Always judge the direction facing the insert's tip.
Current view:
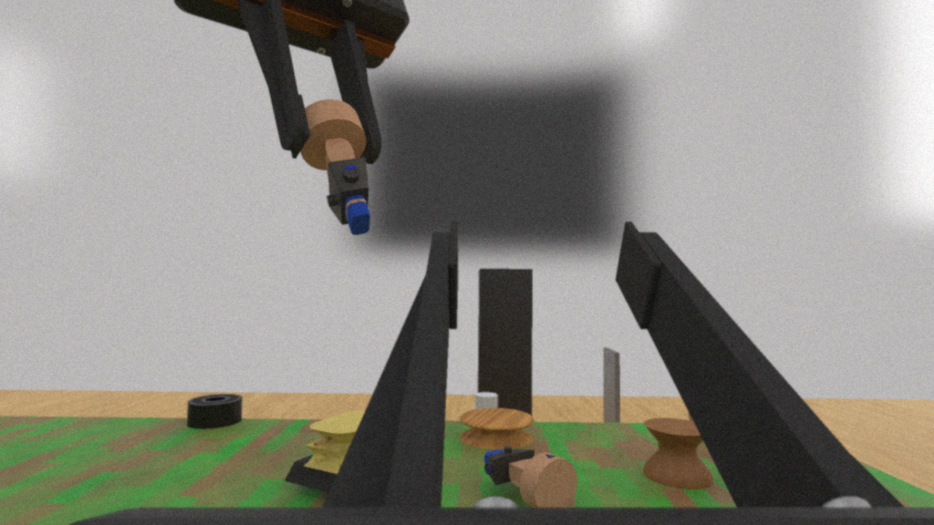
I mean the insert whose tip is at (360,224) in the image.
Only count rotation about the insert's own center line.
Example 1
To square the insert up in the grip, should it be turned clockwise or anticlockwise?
Clockwise

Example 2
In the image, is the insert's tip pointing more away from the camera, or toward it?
Toward
